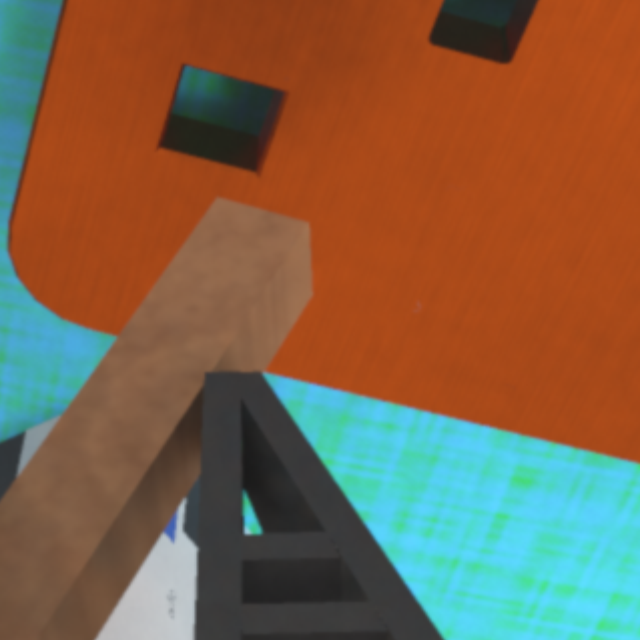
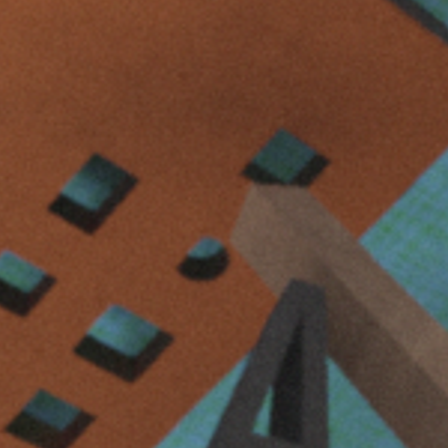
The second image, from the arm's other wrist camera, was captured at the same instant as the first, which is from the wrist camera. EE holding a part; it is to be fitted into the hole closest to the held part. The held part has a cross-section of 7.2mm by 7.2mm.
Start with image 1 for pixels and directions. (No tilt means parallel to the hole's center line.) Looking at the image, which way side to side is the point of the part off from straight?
Right
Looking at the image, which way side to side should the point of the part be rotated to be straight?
Left
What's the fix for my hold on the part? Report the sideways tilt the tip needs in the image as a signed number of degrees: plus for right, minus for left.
-22.5°
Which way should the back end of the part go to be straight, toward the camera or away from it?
Toward the camera, by 10.0°.
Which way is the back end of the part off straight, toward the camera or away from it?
Away from the camera, by 10.0°.
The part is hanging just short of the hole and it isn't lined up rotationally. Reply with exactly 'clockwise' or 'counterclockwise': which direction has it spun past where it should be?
counterclockwise
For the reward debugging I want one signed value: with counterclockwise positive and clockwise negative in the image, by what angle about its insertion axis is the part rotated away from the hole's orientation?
17.5°
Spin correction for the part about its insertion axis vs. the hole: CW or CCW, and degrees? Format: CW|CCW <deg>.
CW 17.5
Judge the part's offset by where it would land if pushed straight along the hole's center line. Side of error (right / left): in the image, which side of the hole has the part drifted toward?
Right
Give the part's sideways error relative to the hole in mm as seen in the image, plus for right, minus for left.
+4 mm
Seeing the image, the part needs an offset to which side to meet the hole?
The left
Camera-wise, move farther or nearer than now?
Nearer
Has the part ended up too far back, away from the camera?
Yes
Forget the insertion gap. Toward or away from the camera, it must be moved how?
Toward the camera
